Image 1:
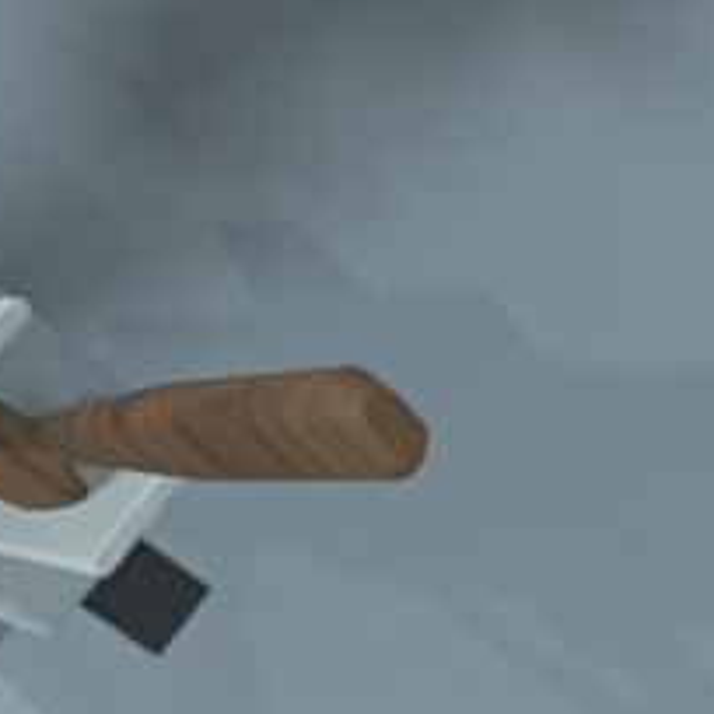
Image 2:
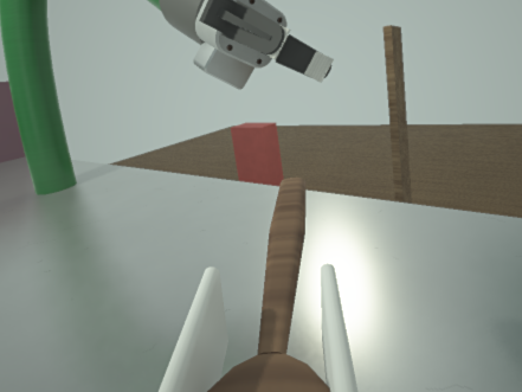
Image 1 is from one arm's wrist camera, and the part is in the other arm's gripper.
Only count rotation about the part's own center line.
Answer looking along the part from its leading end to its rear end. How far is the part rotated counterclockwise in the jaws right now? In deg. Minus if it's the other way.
-4
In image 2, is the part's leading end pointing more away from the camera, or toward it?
away
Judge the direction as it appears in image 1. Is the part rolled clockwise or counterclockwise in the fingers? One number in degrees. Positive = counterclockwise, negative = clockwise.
-4
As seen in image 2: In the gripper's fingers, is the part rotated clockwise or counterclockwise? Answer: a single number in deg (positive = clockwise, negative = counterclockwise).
-4
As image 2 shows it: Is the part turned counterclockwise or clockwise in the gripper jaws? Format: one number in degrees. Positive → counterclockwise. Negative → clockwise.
4
